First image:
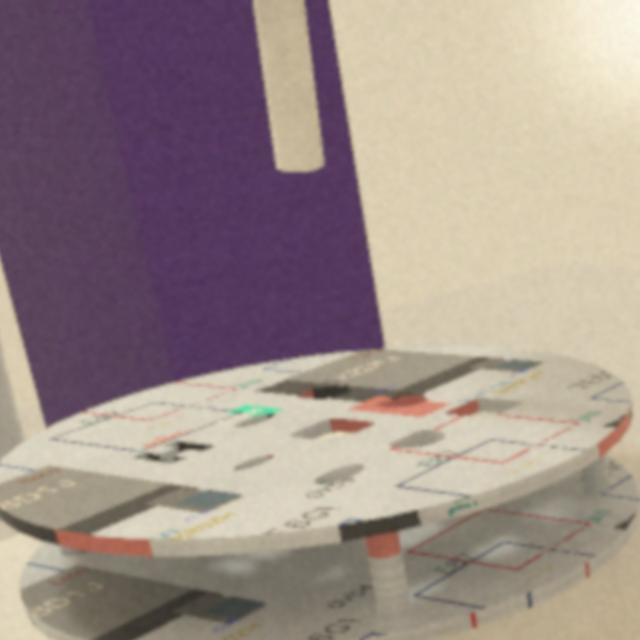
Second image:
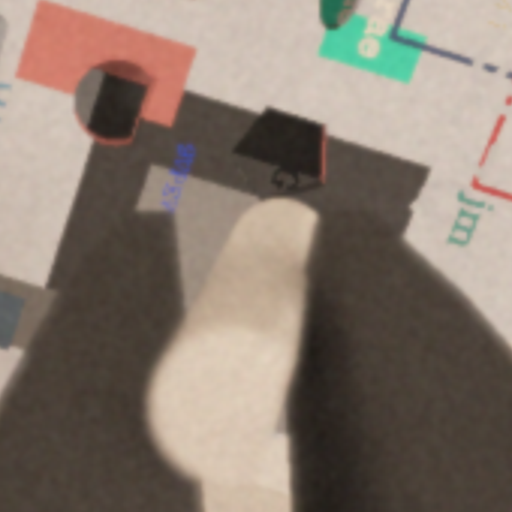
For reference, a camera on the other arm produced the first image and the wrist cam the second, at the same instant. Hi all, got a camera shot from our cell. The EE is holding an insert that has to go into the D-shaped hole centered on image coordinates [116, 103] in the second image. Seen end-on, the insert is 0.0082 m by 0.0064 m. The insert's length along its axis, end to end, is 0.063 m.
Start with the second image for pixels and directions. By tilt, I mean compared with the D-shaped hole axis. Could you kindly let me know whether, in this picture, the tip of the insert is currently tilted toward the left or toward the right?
The tip is tilted toward the right.

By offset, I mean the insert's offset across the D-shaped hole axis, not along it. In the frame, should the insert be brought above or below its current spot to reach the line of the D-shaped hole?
Above

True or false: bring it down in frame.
False

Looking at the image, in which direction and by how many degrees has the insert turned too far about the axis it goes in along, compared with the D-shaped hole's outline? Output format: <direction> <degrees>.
counterclockwise 4

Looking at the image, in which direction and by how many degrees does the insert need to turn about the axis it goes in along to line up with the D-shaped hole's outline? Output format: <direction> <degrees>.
clockwise 4

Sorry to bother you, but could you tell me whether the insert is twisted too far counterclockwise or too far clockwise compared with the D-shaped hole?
Counterclockwise

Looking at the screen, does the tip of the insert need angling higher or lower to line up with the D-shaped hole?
Higher

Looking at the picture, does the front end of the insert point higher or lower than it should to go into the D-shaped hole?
lower

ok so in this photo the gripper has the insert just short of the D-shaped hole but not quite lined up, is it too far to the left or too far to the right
too far to the right

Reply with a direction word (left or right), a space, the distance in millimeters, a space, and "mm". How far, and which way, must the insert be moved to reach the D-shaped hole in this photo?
left 14 mm

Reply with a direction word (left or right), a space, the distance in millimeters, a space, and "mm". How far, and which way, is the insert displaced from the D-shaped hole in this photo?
right 14 mm
